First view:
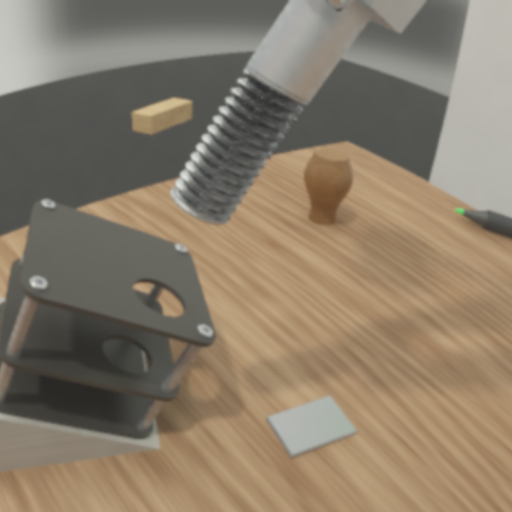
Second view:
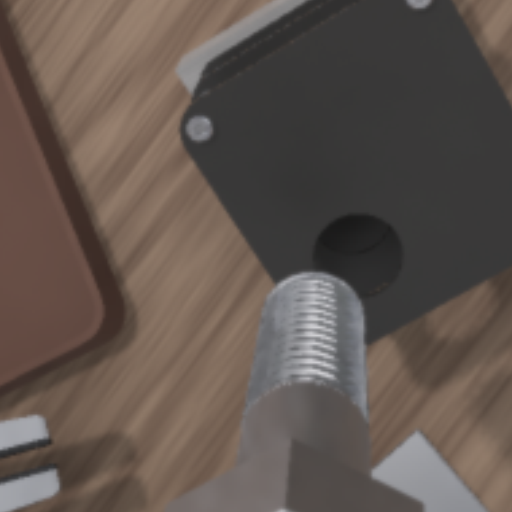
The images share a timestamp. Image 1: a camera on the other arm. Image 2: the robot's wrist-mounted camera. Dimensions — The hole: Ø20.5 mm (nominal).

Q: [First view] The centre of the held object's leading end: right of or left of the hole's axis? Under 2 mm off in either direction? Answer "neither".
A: left
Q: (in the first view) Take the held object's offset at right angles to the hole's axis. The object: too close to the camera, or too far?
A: Too close
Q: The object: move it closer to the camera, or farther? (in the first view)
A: Farther
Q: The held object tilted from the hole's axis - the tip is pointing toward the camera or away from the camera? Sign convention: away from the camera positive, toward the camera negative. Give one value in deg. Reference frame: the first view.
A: 2.8
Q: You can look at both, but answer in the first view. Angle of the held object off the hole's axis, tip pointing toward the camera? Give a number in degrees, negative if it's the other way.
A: -2.8
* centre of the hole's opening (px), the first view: (160, 296)
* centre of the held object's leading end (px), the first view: (199, 207)
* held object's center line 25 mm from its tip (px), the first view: (242, 138)
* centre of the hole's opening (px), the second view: (358, 256)
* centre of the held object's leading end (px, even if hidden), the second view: (313, 317)
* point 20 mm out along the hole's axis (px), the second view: (363, 290)
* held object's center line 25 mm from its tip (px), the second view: (309, 379)
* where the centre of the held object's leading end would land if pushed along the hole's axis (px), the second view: (310, 246)
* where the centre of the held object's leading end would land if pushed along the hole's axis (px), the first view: (142, 304)
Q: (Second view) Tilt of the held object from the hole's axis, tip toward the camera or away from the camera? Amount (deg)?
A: 0.2° toward
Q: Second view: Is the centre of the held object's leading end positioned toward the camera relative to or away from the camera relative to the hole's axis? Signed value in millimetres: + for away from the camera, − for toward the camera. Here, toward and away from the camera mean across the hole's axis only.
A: -3.6
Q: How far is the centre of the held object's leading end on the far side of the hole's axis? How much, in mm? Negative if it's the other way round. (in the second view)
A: -3.6
